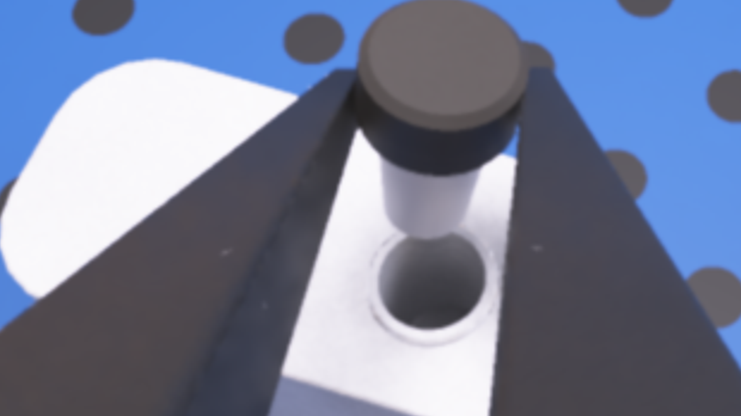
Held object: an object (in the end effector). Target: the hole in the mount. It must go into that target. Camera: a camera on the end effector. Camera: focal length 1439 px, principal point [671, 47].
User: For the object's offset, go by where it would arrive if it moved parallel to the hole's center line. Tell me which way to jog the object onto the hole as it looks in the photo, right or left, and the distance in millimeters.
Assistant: Left, 1.1 millimeters
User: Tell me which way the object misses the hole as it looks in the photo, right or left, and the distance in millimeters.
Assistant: Right, 1.1 millimeters
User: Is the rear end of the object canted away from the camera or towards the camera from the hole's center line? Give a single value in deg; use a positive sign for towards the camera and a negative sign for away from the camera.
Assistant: -6.3
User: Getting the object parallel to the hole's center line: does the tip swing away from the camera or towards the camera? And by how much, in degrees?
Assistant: 6.3° away
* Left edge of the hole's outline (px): [378, 292]
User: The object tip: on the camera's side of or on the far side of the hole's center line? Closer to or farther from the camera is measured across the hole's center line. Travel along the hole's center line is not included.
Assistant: Far side
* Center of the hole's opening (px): [432, 279]
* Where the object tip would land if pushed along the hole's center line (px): [433, 242]
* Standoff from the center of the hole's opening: 11.1 mm
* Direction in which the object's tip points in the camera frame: [-0.20, 0.62, 0.75]
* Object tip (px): [425, 202]
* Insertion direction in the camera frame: [-0.06, 0.51, 0.86]
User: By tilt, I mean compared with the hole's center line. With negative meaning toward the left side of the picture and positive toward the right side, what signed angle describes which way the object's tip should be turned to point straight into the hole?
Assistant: +10.3°
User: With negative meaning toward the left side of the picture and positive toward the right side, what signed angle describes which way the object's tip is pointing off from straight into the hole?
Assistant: -10.3°
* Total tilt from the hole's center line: 12.1°
